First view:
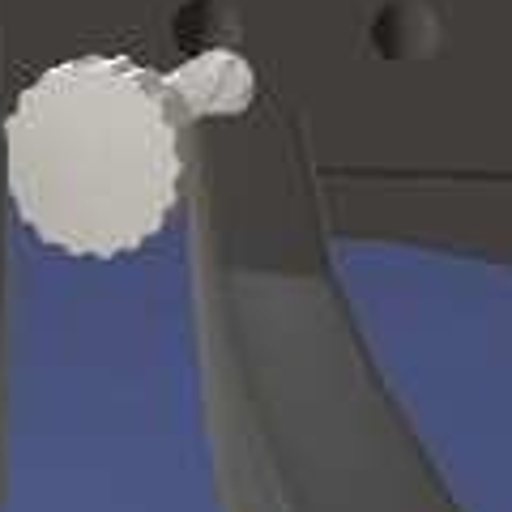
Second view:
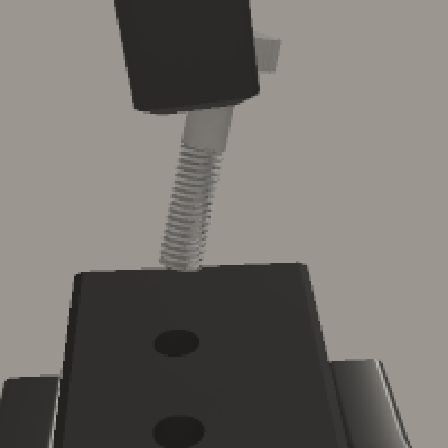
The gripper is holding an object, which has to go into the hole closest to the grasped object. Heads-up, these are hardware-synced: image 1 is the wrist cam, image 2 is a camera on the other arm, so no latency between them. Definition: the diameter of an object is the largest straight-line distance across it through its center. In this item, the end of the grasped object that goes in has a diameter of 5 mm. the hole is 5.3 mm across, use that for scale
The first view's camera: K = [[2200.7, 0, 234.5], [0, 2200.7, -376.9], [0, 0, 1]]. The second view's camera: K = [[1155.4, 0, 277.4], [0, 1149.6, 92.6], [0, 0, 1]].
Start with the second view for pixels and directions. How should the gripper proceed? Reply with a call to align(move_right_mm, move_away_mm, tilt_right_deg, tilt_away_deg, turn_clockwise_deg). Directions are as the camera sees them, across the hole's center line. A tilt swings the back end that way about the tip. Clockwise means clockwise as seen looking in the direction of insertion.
align(-0.7, 2.0, -13, -15, 0)
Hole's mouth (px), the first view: (206, 28)
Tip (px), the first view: (223, 82)
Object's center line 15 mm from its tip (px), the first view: (153, 123)
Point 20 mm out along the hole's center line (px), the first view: (188, 140)
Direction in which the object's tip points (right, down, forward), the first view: [0.31, 0.01, 0.95]
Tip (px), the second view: (179, 265)
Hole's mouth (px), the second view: (176, 342)
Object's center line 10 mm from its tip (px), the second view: (197, 177)
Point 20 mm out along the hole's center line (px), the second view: (171, 188)
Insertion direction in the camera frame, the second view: [-0.01, 0.92, 0.39]
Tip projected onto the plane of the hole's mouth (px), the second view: (182, 352)
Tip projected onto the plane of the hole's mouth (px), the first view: (231, 21)

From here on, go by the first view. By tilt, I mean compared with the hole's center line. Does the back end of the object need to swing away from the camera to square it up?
Yes

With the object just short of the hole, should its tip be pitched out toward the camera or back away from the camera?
Out toward the camera
